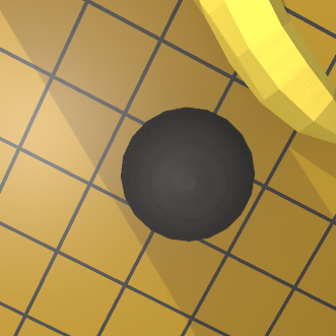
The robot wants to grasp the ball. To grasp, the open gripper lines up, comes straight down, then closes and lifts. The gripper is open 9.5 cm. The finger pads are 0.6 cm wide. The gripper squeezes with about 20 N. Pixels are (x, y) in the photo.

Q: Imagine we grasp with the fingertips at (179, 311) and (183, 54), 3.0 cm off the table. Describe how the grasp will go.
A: It's held firmly, and lifts cleanly.
